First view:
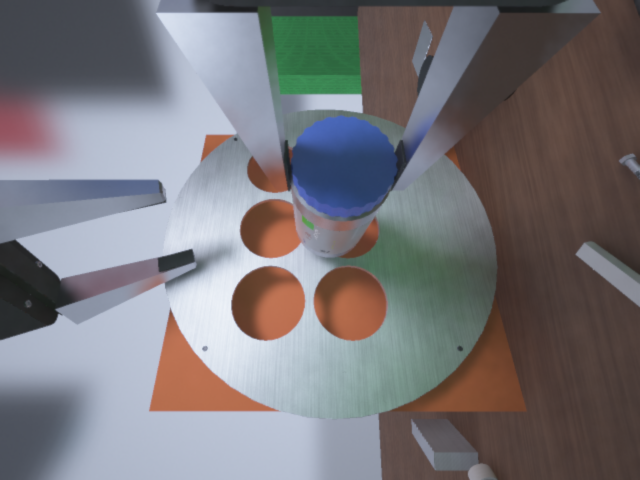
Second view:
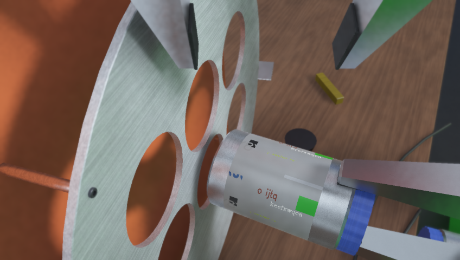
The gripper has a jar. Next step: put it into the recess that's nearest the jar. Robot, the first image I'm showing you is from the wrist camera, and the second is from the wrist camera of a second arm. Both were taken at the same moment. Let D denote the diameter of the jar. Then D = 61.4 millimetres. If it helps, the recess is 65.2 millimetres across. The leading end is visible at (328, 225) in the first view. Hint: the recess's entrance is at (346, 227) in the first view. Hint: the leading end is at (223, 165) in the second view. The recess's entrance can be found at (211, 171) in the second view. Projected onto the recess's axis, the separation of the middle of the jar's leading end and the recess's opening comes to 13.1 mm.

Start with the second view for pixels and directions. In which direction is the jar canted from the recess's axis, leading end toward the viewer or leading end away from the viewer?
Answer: Away

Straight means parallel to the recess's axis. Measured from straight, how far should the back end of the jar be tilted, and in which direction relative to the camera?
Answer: 3.5°, away from the camera

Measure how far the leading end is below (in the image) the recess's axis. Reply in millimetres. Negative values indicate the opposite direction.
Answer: -7

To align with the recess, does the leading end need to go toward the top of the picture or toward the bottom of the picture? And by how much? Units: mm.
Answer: Down, 7 mm

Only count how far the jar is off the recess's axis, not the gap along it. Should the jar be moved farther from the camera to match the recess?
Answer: Yes

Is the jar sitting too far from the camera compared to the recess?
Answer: No

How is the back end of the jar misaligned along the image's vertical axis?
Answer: Tilted down

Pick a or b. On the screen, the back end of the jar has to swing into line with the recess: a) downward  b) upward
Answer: b
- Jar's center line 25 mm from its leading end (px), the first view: (331, 216)
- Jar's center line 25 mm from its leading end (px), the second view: (253, 175)
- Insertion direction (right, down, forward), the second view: [-0.95, -0.19, 0.24]
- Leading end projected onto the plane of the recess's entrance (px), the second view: (207, 162)
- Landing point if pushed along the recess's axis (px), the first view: (328, 231)
